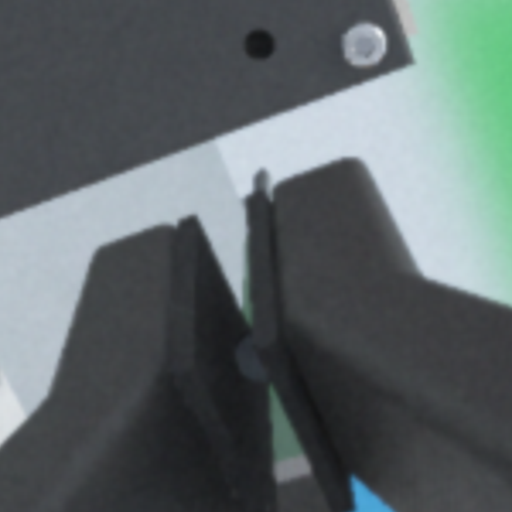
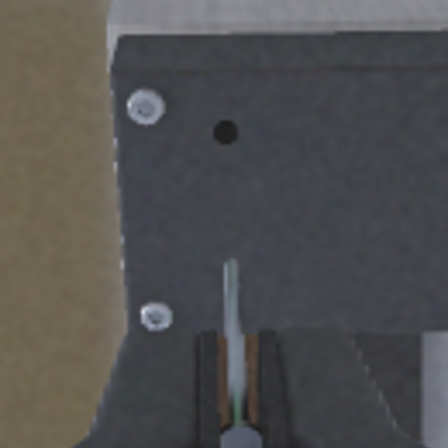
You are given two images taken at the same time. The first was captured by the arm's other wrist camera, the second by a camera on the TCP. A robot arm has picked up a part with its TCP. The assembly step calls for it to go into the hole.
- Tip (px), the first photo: (262, 168)
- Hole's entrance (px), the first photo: (259, 44)
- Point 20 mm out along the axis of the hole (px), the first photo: (259, 92)
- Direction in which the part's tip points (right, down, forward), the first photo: [0.03, -0.43, 0.90]
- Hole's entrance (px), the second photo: (226, 132)
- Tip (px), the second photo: (231, 257)
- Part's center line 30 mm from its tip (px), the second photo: (238, 394)
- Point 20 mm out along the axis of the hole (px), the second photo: (228, 182)
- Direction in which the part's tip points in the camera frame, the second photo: [-0.01, -0.56, 0.83]
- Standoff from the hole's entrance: 43.8 mm
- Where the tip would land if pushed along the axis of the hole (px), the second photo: (224, 130)
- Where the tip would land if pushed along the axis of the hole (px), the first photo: (261, 46)
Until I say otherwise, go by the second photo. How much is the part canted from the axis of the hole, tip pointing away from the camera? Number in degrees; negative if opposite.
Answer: 0
